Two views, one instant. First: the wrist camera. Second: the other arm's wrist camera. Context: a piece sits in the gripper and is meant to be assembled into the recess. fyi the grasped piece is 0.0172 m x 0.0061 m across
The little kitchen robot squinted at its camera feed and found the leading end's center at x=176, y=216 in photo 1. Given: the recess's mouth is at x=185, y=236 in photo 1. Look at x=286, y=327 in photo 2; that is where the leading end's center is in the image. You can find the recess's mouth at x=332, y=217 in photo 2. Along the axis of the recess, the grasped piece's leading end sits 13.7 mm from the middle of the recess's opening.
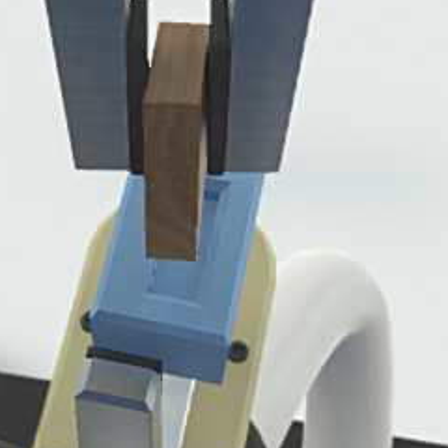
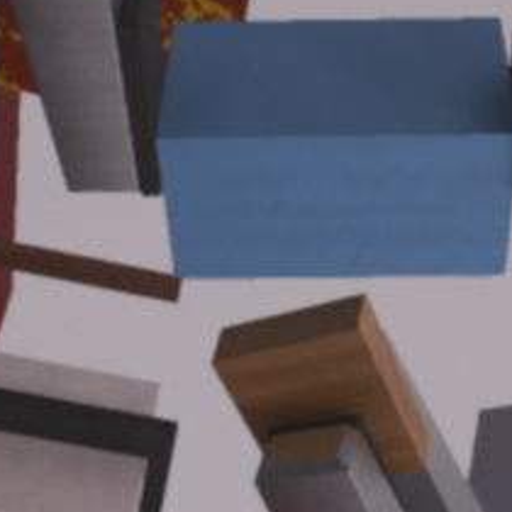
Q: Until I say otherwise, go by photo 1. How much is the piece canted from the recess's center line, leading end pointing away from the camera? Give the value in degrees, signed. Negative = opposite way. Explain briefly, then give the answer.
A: If it were straight, the piece would be seen about 30° from end-on
It's seen about 52° from end-on
Its back end leans 52 - 30 = 22° away from the camera, so its leading end points toward the camera
So: -22
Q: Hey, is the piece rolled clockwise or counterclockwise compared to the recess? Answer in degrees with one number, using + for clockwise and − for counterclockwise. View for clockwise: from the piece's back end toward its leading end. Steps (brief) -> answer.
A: Across its leading end, its midline runs from x=152, y=214 to x=200, y=217
Matched to the recess, that would run from x=153, y=213 to x=200, y=219
So it's rolled about 7° counterclockwise
So: -7
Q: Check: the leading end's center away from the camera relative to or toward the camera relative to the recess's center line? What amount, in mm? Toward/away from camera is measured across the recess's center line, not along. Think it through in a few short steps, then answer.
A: Photo 1: leading end at x=176, y=216, recess at x=185, y=236
Photo 2: leading end at x=286, y=327, recess at x=332, y=217
Let g be the gap along the axis, d the offset away from photo 1's camera, and s the offset to the right in photo 1
s ≈ -1.3 mm
In photo 1 it looks 2.5 mm out along the axis: 0.49 g + 0.87 d + 0.01 s = 2.5
In photo 2 it looks 11.3 mm out along the axis: 0.8 g + 0.09 d - 0.59 s = 11.3
Solving: g = 13.7 mm, d = -4.8 mm
So: 4.8 mm toward
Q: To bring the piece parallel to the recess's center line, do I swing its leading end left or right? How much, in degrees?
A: 2° left
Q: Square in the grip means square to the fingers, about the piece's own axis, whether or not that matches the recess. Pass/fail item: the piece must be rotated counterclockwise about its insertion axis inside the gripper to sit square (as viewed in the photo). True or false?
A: True
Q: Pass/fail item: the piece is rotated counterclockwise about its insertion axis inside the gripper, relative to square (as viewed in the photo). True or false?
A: False
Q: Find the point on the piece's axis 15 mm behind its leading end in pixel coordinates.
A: x=178, y=111
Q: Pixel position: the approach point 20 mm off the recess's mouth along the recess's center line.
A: x=191, y=155
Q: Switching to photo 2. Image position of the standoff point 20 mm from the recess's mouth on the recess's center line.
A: x=334, y=366
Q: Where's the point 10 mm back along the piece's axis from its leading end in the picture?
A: x=322, y=395
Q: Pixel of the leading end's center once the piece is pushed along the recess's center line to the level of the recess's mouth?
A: x=281, y=222
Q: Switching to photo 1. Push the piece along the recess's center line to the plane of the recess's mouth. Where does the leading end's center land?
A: x=173, y=267
